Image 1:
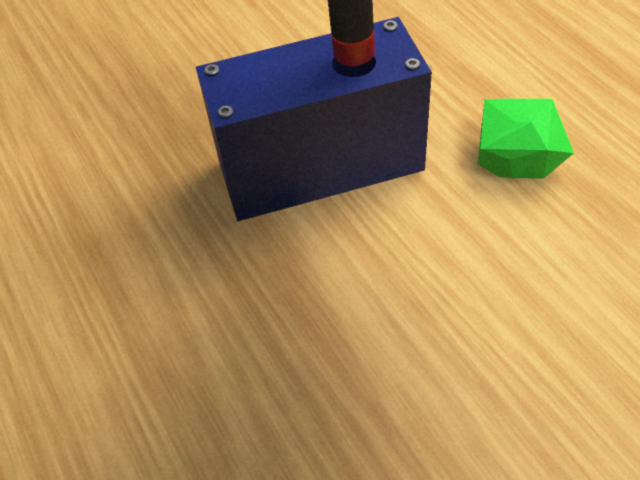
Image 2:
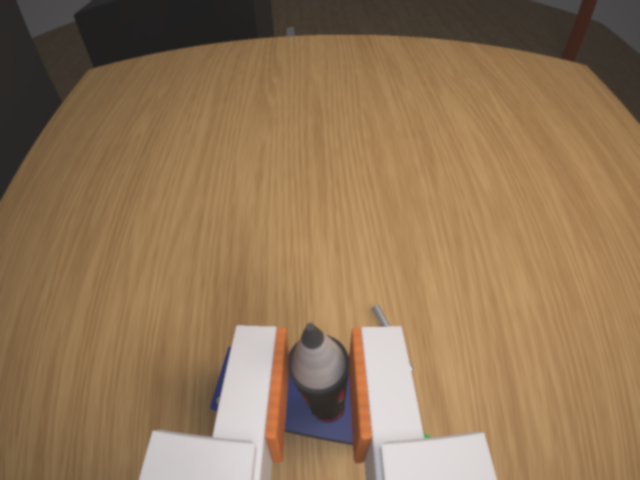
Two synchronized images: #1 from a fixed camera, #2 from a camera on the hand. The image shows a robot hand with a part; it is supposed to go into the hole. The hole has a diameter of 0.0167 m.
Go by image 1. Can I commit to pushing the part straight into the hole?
Yes. It's lined up and straight, so guide it straight in.
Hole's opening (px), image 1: (353, 62)
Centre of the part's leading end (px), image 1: (354, 53)
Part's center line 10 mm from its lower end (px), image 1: (352, 32)
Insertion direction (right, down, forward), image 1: [0.06, 0.60, 0.80]
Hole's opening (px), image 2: (327, 406)
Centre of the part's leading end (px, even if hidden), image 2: (328, 406)
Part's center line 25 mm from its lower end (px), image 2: (326, 399)
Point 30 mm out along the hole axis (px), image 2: (328, 398)
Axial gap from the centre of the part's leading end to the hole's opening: 4.3 mm
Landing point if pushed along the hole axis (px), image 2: (328, 407)
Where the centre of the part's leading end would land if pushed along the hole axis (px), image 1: (354, 62)
